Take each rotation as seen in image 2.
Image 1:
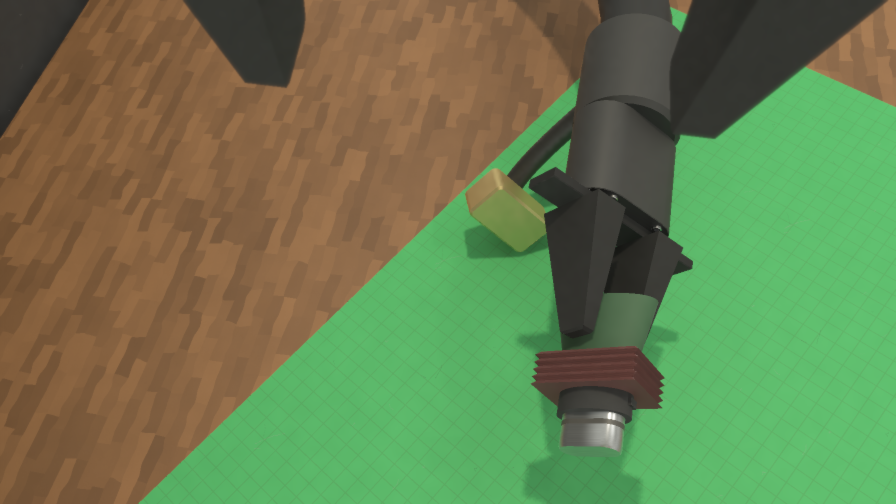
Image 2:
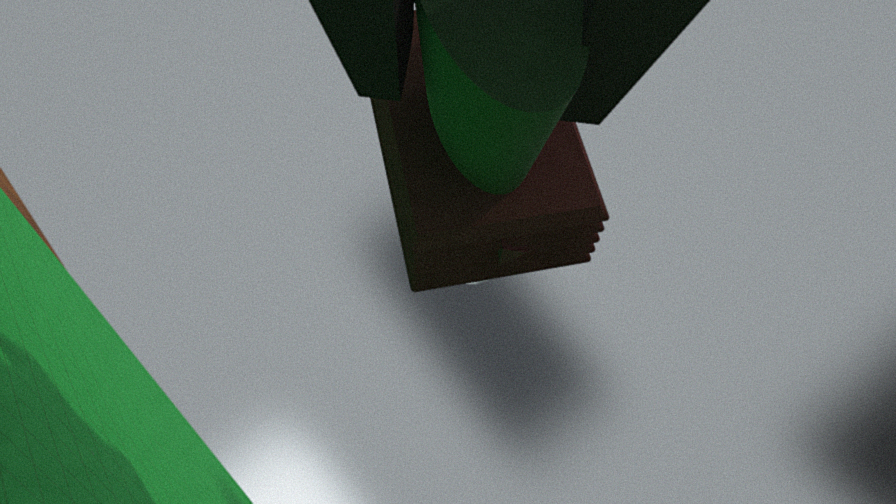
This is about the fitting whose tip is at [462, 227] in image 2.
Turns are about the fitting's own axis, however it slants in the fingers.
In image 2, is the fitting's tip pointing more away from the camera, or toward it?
away
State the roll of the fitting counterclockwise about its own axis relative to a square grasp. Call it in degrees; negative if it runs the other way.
19
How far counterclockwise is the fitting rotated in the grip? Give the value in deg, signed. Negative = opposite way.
19
